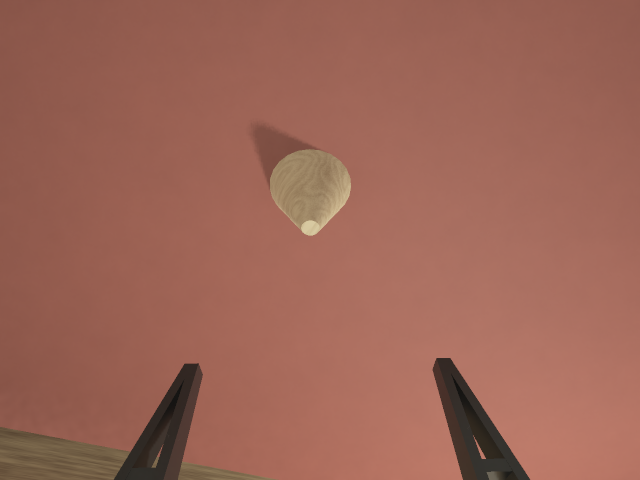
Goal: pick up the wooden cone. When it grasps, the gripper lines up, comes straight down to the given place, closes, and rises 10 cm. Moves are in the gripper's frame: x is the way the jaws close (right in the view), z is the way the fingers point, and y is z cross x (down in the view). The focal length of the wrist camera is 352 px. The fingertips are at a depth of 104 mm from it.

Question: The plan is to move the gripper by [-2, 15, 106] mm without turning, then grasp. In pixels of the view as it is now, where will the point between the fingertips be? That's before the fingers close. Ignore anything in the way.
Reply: [312, 210]

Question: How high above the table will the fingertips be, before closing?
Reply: 25 mm

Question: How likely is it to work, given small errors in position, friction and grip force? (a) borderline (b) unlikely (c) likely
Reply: c
